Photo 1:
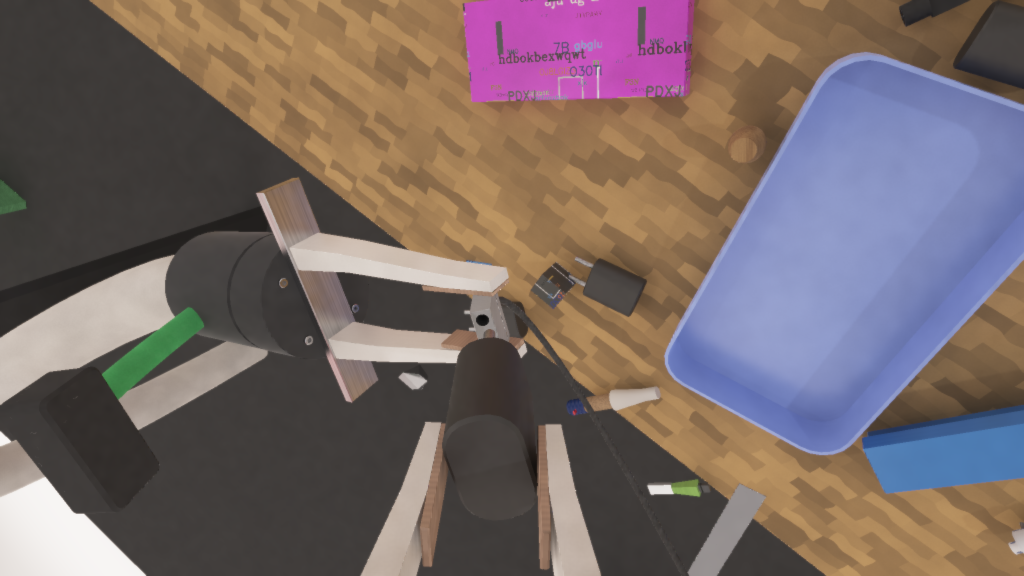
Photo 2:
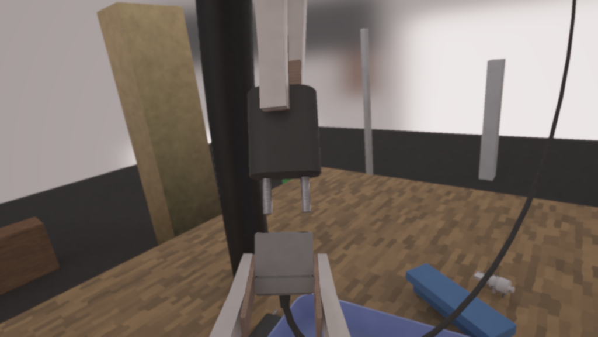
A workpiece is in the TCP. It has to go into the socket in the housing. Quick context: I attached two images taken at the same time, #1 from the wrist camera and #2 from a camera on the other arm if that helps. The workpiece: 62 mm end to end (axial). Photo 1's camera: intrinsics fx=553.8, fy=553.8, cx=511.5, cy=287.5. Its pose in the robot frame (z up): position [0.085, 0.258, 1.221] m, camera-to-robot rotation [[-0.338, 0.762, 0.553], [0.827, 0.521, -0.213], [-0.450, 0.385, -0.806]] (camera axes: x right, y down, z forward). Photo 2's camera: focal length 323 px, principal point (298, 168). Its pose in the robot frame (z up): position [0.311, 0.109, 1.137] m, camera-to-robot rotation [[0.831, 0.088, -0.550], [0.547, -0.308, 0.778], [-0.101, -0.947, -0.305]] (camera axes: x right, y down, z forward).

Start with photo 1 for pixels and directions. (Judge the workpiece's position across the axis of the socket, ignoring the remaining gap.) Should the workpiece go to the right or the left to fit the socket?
It should go to the left.
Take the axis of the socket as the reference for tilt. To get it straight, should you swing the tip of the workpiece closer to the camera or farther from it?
closer
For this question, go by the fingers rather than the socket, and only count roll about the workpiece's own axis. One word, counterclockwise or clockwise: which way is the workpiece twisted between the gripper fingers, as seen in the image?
counterclockwise
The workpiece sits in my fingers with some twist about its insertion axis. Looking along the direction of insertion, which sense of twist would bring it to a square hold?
Clockwise
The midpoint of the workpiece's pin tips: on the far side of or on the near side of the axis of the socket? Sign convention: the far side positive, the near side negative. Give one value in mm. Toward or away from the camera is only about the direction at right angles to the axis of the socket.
1
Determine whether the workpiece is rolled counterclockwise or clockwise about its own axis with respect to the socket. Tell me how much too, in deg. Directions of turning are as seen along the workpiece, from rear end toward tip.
0.4° counterclockwise
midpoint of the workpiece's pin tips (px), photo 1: (496, 355)
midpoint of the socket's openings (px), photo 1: (489, 341)
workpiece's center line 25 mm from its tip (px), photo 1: (494, 393)
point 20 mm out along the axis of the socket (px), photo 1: (486, 370)
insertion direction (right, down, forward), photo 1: [0.02, -0.42, 0.91]
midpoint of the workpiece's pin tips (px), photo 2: (287, 213)
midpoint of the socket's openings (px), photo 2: (283, 232)
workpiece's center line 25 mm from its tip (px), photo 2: (285, 163)
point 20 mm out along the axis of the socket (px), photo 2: (283, 190)
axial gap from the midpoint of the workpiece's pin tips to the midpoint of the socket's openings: 9 mm
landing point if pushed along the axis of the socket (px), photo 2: (287, 232)
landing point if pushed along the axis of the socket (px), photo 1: (497, 343)
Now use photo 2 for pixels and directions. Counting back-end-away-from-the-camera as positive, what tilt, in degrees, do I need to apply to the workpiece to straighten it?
-1.7 degrees
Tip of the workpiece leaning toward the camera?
Yes
